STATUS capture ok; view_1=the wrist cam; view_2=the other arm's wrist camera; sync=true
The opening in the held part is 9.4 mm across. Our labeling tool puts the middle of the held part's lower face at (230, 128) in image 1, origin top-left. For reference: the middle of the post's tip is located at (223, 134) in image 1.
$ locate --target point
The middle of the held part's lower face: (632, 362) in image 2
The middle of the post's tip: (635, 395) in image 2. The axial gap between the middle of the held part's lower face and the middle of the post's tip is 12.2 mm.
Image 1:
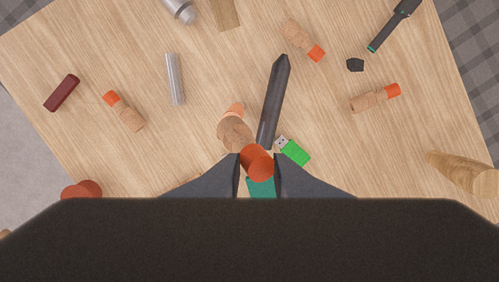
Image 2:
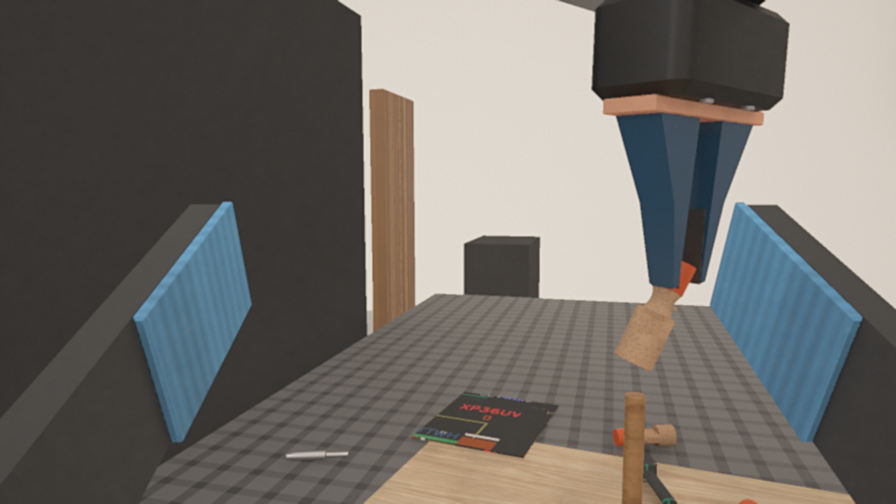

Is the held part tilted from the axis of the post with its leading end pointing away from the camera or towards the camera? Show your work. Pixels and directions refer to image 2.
If it were straight, the held part would be seen about 74° from end-on
It's seen about 86° from end-on
Its back end leans 86 - 74 = 12° away from the camera, so its leading end points towards the camera
Answer: towards

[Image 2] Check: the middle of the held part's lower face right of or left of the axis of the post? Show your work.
Leading end at (632, 362), post at (635, 395)
Gap along the axis ≈ 12.2 mm
Pushed straight on, it lands at (631, 388)
Its miss has a component of 3.9 px left
Scale that way ≈ 2.38 px/mm
Offset = 3.9 / 2.38 = 1.6 mm
Answer: left

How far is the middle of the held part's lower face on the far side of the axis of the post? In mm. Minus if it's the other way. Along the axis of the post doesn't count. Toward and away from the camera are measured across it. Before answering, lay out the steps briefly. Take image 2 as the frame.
Image 2: leading end at (632, 362), post at (635, 395)
Image 1: leading end at (230, 128), post at (223, 134)
Let g be the gap along the axis, d the offset away from image 2's camera, and s the offset to the right in image 2
s ≈ -1.7 mm
In image 2 it looks 14.3 mm out along the axis: 0.95 g + 0.33 d = 14.3
In image 1 it looks -5.2 mm out along the axis: 0.24 g - 0.87 d + 0.42 s = -5.2
Solving: g = 12.1 mm, d = 8.5 mm
Answer: 8.5

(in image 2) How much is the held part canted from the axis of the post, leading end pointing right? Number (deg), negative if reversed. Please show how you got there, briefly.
Leading end at (632, 362)
30 mm back along its center line: (661, 301)
If it were straight, that would be at (634, 295)
The difference has a component of 27.5 px right
At about 2.38 px/mm, that's 27.5 / 2.38 = 11.6 mm
Its back end leans asin(11.6 / 30) = 23° that way, so its leading end points left
Answer: -23
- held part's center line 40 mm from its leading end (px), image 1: (254, 160)
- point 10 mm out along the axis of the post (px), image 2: (636, 372)
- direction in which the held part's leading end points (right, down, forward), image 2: [-0.42, 0.91, 0.03]
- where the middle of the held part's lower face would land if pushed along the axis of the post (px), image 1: (232, 125)

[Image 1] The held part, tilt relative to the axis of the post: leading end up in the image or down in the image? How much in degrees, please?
up, 12 degrees
